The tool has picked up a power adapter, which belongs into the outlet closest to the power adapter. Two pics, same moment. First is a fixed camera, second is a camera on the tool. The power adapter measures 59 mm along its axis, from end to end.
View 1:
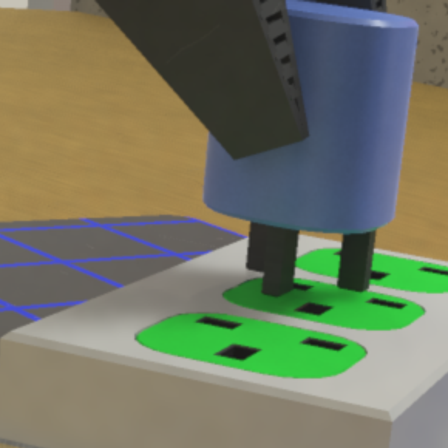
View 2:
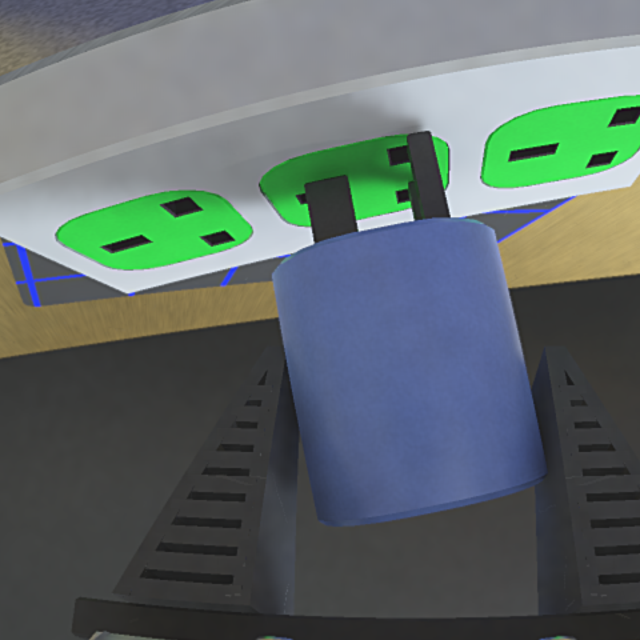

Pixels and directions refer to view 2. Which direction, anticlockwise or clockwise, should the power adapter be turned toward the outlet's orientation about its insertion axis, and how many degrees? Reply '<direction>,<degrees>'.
anticlockwise,2
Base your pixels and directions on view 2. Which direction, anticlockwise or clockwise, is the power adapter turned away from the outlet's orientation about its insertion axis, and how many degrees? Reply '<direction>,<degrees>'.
clockwise,2
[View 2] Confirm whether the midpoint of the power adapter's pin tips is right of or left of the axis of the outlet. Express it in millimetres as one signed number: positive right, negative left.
+1.7
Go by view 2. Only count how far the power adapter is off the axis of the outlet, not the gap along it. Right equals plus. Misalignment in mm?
1.7 mm
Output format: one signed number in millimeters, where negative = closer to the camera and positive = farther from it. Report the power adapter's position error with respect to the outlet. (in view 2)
-9.0
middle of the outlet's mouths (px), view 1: (325, 302)
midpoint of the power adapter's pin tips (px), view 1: (290, 287)
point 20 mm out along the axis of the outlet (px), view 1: (335, 210)
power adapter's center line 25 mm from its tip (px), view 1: (302, 173)
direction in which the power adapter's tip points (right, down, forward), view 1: [-0.13, 0.95, 0.30]
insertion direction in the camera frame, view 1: [-0.13, 0.95, 0.30]
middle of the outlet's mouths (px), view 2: (360, 186)
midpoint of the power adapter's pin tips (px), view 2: (366, 173)
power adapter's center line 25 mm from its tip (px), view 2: (393, 304)
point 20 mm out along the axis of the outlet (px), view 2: (379, 283)
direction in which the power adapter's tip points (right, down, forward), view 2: [-0.20, -0.97, 0.11]
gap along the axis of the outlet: 1.2 mm
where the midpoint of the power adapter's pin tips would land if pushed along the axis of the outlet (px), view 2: (365, 167)
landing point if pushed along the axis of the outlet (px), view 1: (289, 292)
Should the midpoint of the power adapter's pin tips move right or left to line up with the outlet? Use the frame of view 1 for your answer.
right
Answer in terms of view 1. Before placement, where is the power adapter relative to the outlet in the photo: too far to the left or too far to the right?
It's too far to the left.
